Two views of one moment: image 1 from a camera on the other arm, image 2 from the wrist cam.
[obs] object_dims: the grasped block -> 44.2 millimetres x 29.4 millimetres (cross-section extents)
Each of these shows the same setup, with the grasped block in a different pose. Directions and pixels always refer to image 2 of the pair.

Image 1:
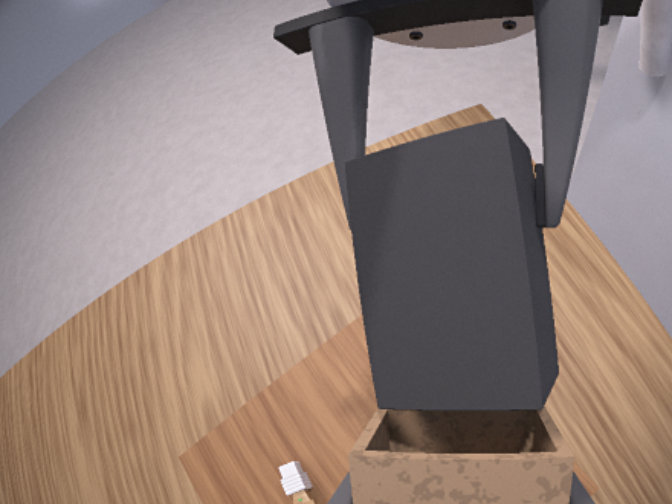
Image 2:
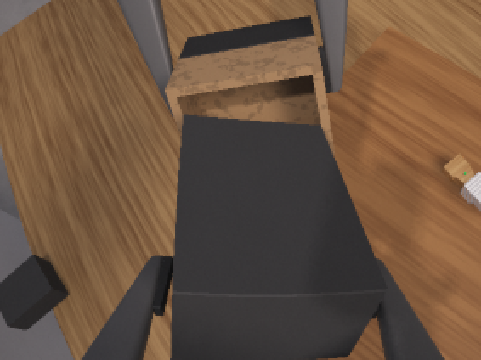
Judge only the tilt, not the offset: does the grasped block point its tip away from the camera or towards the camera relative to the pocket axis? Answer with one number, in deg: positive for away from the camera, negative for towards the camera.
2
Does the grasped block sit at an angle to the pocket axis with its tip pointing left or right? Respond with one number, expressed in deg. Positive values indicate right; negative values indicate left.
-8
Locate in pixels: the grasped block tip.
(247, 157)
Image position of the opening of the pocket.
(252, 124)
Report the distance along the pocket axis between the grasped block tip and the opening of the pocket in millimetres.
8.2 mm

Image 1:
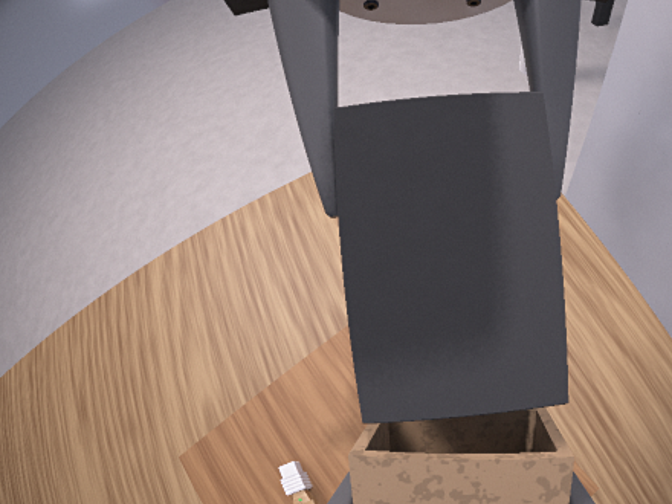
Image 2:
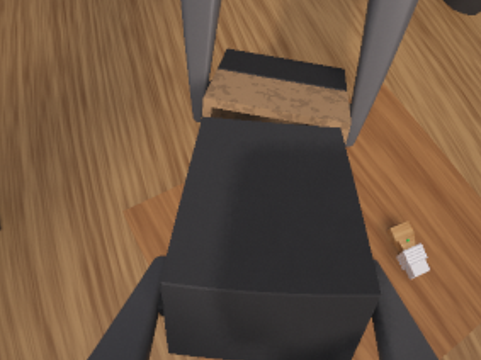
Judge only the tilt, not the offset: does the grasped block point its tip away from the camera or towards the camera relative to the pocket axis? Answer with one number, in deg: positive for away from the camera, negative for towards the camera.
2
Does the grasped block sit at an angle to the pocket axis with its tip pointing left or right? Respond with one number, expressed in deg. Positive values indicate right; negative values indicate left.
-5
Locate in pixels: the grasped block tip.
(267, 159)
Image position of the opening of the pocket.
(269, 153)
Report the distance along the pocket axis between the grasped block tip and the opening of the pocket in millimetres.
11.7 mm
